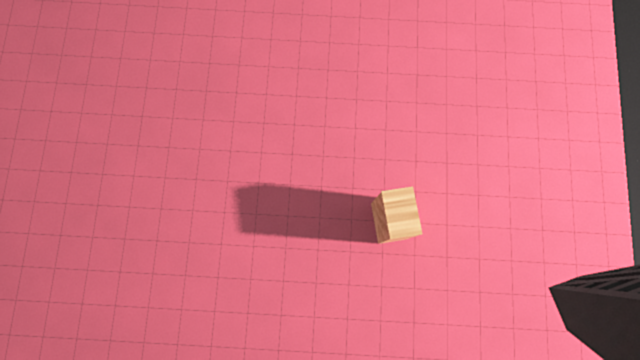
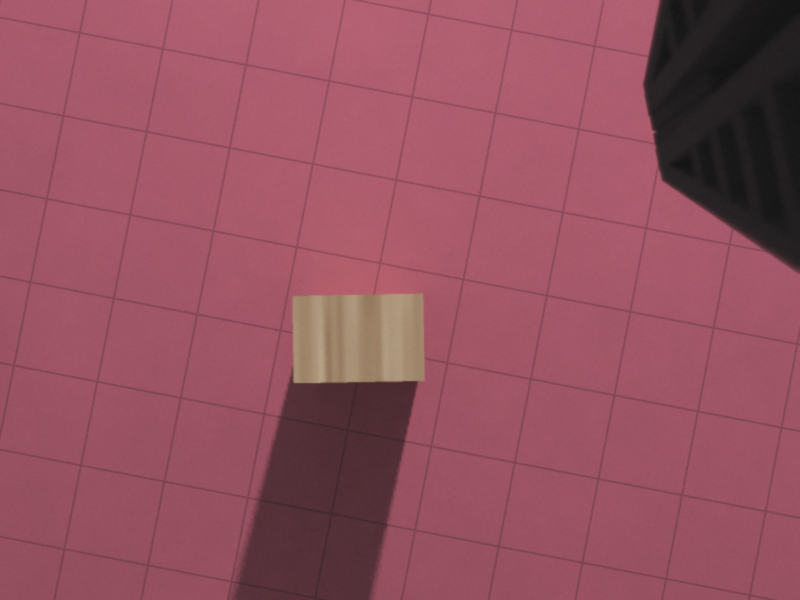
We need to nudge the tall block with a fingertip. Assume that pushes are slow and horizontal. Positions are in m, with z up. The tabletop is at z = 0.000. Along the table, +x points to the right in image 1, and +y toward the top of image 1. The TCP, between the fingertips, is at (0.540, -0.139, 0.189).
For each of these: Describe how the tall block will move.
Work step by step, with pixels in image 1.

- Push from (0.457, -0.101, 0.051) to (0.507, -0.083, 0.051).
Center of mass: (394, 217)
Path: (345, 233) to (412, 209)
The push is 0.051 m up, and the edge of the base is 0.012 m past the center of mass.
Tipping takes table friction over about 0.2, and most tables have more.
Answer: It starts to tip over.
